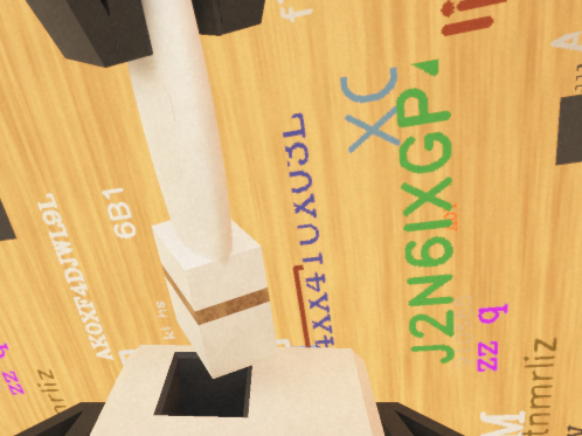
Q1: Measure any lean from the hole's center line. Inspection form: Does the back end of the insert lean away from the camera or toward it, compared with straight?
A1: The back end leans 7.6° toward the camera.

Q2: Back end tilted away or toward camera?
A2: toward

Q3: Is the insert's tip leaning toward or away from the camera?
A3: It's leaning away from the camera.

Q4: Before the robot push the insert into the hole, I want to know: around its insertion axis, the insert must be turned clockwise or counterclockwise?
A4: Clockwise

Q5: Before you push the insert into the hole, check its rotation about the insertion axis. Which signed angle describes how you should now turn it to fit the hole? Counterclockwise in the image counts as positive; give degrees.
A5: -22.4°

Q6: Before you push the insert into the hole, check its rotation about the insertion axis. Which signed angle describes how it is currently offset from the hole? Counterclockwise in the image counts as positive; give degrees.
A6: +22.4°

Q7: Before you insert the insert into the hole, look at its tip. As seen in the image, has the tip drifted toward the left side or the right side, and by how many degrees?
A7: The right side, 10.1 degrees

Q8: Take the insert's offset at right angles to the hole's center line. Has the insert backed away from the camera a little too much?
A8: Yes

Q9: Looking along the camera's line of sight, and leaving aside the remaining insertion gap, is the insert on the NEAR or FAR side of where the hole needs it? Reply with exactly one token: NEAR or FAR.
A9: FAR

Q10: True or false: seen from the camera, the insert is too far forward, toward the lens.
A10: False

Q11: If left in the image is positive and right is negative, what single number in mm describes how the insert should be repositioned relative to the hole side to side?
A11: +2.8 mm

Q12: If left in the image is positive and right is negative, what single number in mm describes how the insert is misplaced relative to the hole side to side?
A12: -2.8 mm

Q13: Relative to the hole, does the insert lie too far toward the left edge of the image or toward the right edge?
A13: It lies too far toward the right edge.
